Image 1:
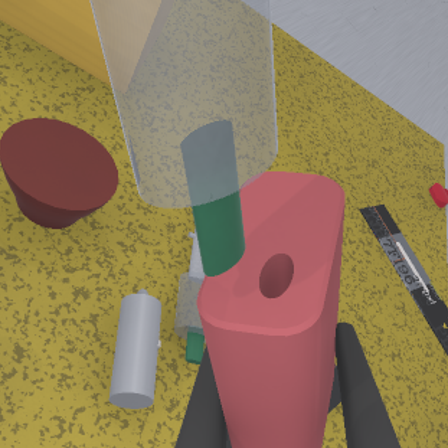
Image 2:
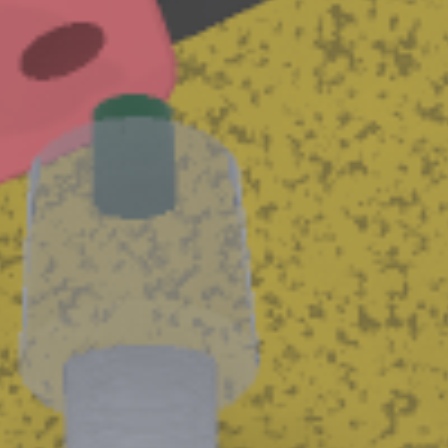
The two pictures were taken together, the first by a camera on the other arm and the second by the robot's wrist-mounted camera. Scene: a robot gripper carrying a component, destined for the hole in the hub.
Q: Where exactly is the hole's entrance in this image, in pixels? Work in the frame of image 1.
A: (276, 275)
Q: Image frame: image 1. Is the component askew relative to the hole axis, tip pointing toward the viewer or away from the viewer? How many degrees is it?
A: 7 degrees toward
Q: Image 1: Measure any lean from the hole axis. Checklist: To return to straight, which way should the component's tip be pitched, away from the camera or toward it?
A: The tip should be pitched 7° away from the camera.
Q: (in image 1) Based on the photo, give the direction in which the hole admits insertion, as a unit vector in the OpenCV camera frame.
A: [0.03, 0.61, 0.80]
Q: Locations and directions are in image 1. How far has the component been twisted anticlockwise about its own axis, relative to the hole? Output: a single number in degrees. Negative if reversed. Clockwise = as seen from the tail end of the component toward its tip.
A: -20
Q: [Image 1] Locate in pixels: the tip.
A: (225, 260)
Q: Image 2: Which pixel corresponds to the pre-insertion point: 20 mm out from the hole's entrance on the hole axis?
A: (86, 156)
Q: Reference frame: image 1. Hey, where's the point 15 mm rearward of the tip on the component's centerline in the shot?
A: (205, 126)
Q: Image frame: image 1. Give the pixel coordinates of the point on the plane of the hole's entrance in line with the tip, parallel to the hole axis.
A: (230, 293)
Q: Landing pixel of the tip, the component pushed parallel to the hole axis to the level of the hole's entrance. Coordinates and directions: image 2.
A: (124, 84)
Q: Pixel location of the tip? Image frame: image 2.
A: (132, 110)
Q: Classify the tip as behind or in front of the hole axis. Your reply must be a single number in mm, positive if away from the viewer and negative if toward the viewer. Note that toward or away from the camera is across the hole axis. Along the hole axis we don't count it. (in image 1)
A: -2.2
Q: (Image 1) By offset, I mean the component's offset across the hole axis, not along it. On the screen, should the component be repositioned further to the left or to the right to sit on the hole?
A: It should be repositioned further to the right.
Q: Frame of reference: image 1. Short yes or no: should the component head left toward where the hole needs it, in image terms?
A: No
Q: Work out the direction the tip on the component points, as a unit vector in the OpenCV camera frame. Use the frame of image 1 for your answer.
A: [0.04, 0.70, 0.71]
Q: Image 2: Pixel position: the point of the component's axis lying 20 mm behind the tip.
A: (136, 241)
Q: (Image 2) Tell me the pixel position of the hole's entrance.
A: (62, 51)
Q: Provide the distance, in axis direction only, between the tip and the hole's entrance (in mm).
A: 5.4
